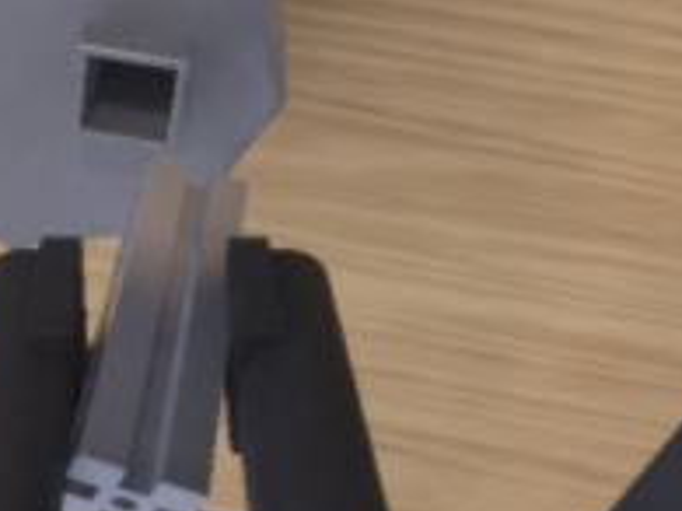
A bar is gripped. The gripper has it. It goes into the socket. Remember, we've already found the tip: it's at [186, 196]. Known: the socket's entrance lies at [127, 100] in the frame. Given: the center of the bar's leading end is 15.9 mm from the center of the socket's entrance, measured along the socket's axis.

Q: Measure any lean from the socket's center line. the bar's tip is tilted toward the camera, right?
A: yes
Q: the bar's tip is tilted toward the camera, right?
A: yes
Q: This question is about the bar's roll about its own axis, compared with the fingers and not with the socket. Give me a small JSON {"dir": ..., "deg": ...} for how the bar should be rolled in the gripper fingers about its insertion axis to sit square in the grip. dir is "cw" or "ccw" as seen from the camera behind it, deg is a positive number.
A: {"dir": "ccw", "deg": 18}
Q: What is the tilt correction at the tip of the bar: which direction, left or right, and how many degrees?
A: Left, 2°
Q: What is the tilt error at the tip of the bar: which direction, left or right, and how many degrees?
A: Right, 2°
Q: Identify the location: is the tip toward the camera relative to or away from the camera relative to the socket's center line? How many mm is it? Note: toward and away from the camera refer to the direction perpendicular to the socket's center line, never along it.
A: Away, 4.9 mm
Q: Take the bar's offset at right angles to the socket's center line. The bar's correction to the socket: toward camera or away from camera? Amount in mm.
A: Toward camera, 4.9 mm.
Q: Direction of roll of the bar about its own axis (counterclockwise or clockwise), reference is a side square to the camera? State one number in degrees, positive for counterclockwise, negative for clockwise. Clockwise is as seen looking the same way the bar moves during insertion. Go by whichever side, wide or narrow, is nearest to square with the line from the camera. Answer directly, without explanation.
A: -12
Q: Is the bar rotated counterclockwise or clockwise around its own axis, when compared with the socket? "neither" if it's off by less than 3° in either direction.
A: Clockwise
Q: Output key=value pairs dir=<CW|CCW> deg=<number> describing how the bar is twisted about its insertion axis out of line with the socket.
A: dir=CW deg=12
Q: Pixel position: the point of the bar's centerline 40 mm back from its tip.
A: [138, 433]
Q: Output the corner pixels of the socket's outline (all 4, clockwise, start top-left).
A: [86, 54], [178, 69], [166, 143], [80, 128]
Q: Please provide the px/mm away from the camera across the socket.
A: 4.8
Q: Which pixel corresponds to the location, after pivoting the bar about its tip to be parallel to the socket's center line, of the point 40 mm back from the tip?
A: [156, 418]
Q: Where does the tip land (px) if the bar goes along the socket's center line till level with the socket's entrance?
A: [194, 137]
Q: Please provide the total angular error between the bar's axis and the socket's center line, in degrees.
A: 6°
